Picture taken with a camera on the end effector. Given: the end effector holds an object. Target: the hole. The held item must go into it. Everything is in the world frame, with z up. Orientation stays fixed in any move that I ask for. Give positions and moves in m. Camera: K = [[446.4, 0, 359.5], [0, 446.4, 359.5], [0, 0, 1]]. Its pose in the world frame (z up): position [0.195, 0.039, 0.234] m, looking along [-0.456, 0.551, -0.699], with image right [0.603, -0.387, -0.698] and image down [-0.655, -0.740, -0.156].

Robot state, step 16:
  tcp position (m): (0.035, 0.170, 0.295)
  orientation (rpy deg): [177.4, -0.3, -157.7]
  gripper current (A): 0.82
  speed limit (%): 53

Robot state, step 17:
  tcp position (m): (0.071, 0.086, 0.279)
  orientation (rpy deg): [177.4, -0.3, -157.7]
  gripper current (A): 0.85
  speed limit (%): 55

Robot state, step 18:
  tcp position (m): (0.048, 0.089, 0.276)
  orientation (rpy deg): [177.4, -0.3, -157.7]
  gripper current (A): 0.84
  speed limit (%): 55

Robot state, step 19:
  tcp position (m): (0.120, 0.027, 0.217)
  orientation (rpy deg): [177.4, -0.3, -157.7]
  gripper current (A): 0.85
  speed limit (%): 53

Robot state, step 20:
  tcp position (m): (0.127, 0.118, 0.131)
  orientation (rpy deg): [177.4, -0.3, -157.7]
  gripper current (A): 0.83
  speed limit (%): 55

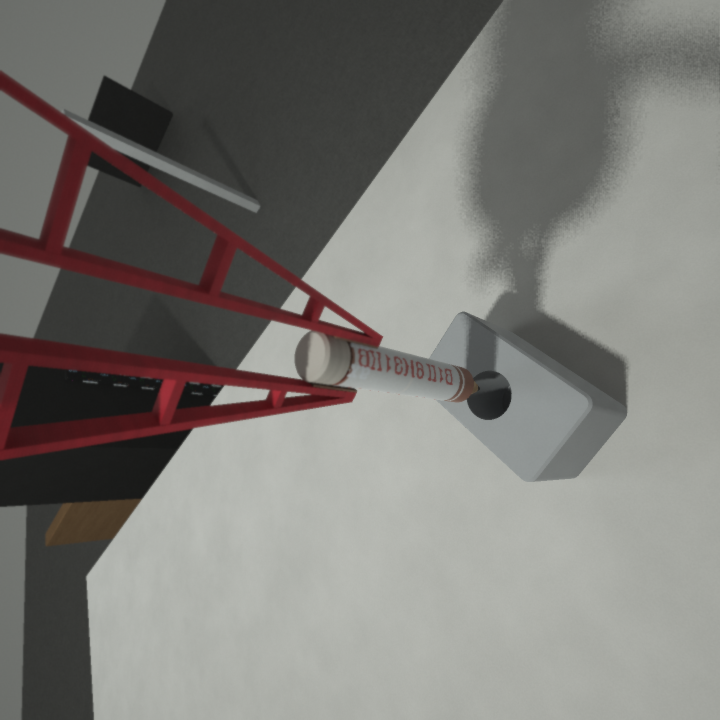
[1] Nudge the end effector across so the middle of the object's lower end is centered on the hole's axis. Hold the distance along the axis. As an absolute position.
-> (0.129, 0.113, 0.131)
